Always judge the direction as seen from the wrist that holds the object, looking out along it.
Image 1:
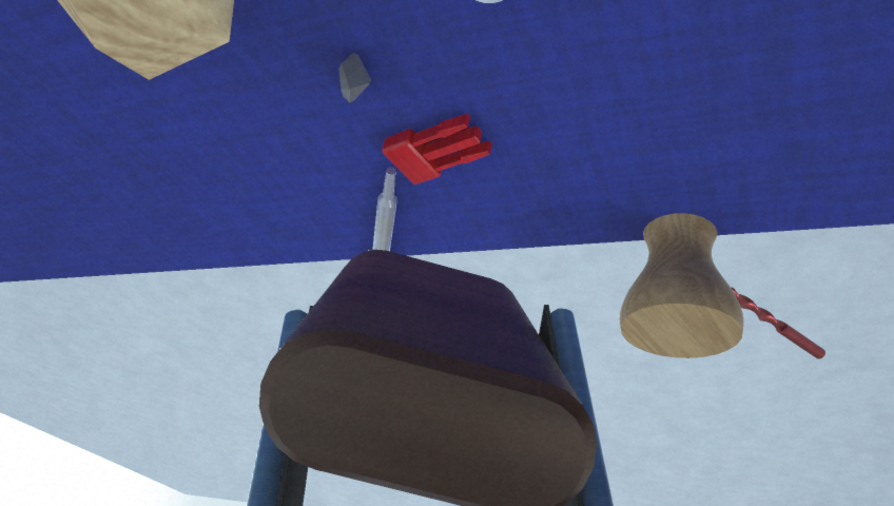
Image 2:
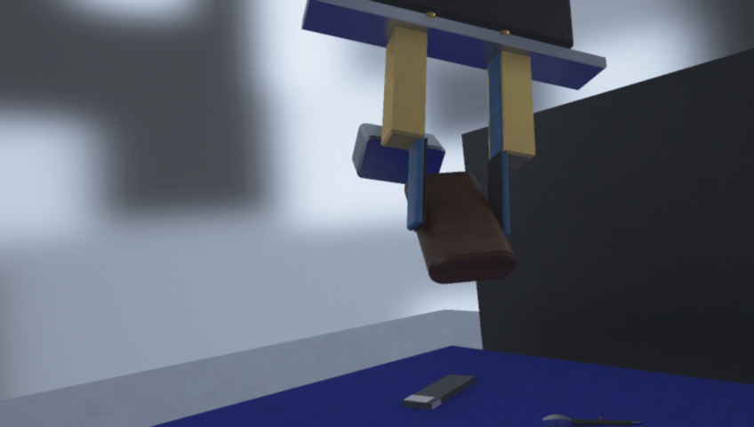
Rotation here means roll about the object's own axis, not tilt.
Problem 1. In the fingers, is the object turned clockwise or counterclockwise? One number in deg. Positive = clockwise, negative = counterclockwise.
15.4
